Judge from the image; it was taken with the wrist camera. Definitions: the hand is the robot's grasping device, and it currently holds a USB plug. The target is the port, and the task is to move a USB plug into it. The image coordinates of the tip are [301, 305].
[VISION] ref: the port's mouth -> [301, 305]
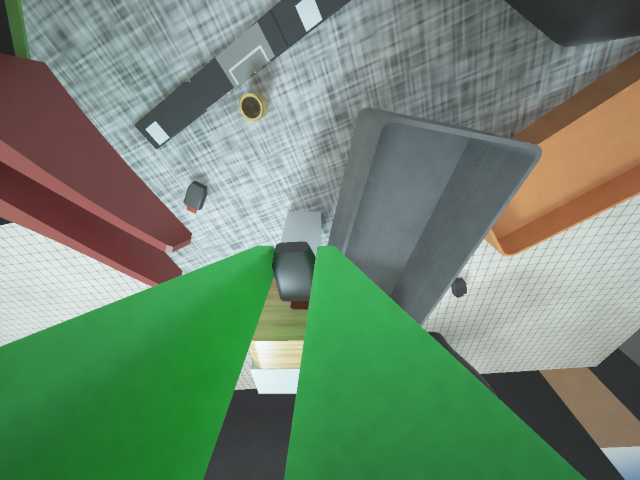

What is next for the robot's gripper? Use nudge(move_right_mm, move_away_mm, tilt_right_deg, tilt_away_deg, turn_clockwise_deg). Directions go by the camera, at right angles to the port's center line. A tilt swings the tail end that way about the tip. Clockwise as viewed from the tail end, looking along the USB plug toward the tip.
nudge(0.1, 1.8, 4, -1, -2)
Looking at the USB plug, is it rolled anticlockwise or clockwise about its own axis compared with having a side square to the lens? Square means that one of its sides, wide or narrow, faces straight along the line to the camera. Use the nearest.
clockwise
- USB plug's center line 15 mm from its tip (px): [297, 278]
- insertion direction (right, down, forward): [0.01, 0.82, 0.57]
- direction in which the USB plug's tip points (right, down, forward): [0.07, 0.83, 0.56]
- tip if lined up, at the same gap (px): [301, 302]
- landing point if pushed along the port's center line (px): [301, 308]
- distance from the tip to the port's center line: 0.18 cm
